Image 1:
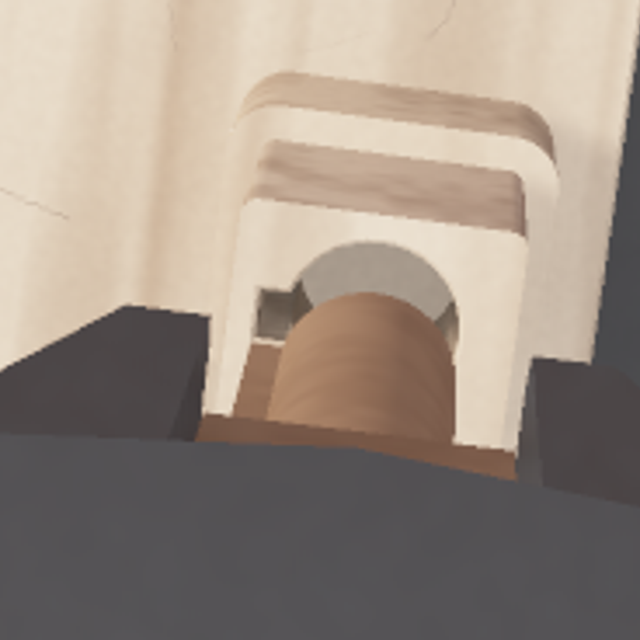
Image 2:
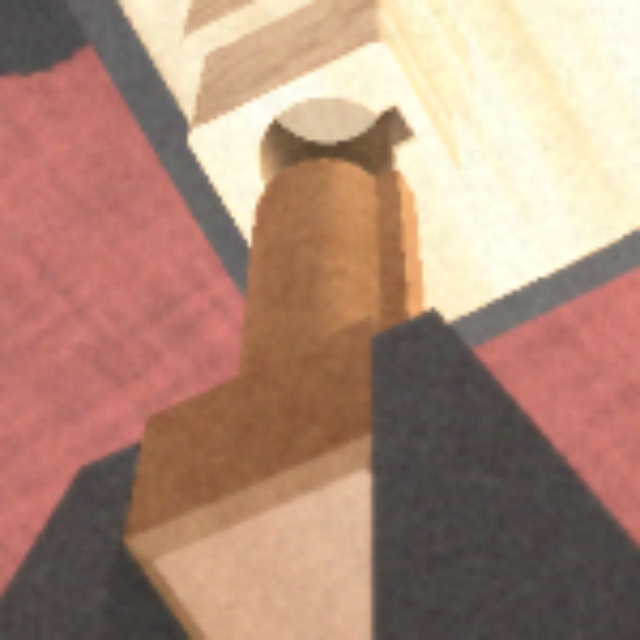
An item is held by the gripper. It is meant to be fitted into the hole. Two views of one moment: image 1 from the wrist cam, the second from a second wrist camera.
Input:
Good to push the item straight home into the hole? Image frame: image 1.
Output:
Yes. It's lined up and straight, so guide it straight in.

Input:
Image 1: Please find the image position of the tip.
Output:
(366,379)

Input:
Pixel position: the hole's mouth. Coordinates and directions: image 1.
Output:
(371,329)

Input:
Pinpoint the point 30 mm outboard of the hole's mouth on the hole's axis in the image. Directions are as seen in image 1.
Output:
(350,489)

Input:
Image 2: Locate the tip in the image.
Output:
(324,223)

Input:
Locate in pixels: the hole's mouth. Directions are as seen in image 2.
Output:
(325,161)

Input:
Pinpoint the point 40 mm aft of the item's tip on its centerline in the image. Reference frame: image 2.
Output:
(318,540)

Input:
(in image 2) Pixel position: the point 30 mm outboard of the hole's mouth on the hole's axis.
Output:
(322,349)

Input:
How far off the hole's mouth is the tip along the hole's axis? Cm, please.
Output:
1.10 cm

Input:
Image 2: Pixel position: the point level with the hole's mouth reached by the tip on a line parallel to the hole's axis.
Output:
(325,162)

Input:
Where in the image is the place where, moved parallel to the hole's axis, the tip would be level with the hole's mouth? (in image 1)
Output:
(373,327)
